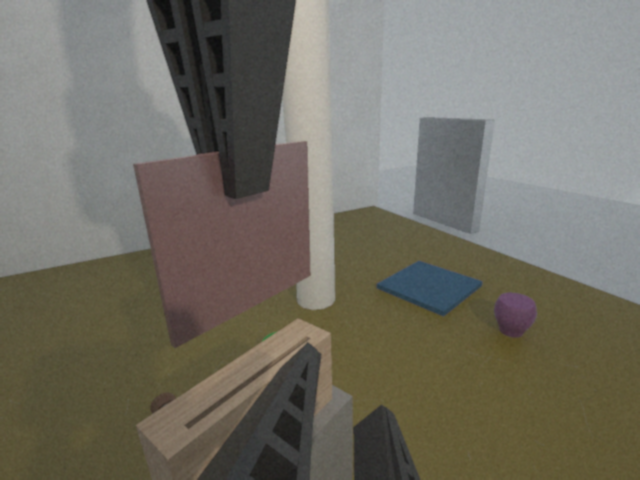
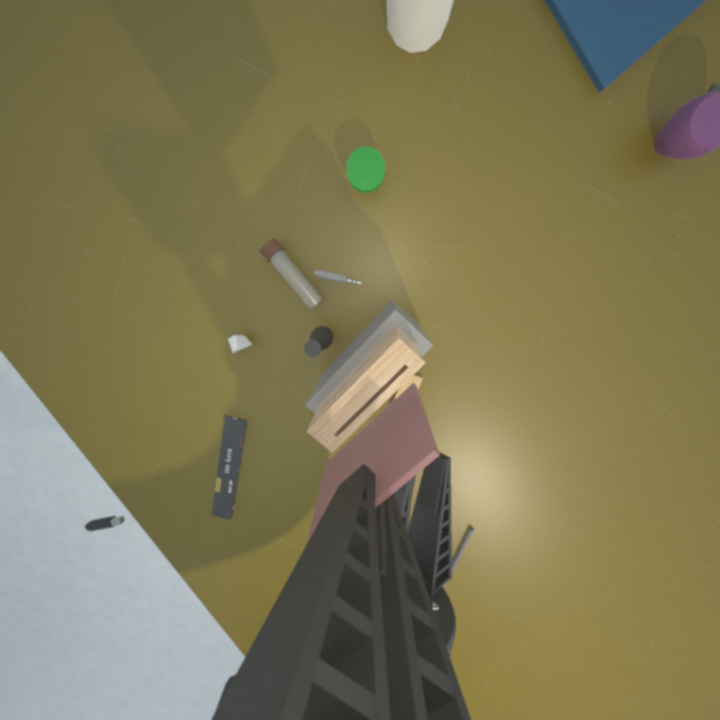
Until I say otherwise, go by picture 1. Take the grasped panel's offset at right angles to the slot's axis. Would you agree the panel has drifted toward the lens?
No
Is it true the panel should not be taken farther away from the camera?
Yes
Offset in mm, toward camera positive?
-1.1 mm
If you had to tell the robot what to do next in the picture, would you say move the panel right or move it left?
I'd say move it left.
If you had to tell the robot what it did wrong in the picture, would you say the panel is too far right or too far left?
I'd say it's too far right.
